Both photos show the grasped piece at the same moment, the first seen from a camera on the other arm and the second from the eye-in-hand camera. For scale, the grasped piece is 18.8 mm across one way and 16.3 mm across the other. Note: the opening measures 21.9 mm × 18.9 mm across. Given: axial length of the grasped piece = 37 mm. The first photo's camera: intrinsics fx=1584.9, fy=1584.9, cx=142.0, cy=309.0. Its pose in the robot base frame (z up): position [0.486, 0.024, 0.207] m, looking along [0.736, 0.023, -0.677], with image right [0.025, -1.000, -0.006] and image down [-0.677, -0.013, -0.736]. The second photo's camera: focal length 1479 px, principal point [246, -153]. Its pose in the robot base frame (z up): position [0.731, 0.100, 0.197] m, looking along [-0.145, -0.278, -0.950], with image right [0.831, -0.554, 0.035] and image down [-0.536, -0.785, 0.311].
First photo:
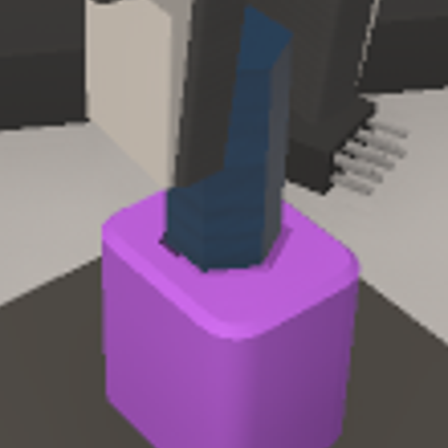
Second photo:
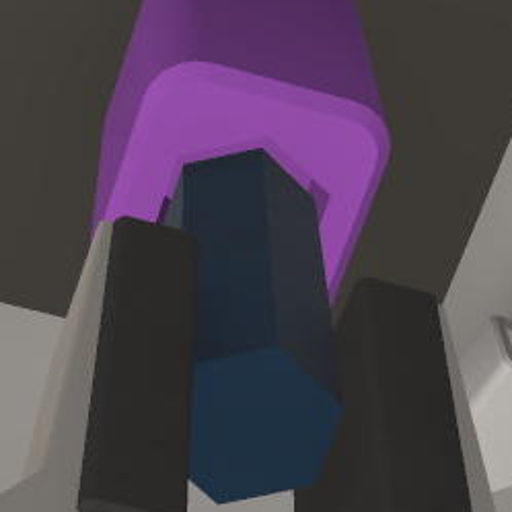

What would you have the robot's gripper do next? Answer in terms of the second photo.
It's lined up and straight, so push it straight in.
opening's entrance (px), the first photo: [225, 236]
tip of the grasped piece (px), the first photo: [223, 236]
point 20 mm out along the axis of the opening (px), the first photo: [229, 135]
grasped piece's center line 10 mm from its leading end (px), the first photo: [225, 187]
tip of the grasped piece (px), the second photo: [237, 214]
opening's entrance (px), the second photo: [241, 214]
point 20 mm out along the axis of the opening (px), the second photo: [247, 317]
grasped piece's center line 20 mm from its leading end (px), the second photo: [242, 317]
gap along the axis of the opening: 0.2 mm
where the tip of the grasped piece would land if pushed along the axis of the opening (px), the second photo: [237, 213]
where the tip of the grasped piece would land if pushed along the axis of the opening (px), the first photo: [223, 237]
